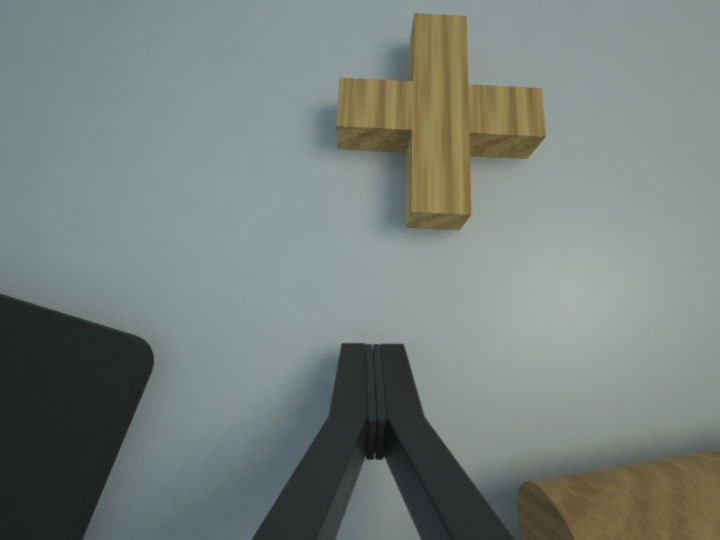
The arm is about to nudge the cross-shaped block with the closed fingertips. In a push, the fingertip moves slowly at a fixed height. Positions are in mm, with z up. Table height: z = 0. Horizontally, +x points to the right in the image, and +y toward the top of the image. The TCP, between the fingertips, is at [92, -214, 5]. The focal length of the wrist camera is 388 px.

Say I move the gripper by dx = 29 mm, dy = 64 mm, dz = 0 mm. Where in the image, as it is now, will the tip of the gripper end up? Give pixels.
[456, 170]

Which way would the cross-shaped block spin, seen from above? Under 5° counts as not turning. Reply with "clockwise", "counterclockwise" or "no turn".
counterclockwise

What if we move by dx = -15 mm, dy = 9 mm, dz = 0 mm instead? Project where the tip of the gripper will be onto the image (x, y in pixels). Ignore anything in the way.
[321, 333]

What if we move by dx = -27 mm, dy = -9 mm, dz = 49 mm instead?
[229, 408]

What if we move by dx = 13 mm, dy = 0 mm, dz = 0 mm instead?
[415, 362]

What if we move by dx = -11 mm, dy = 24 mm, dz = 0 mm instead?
[335, 283]
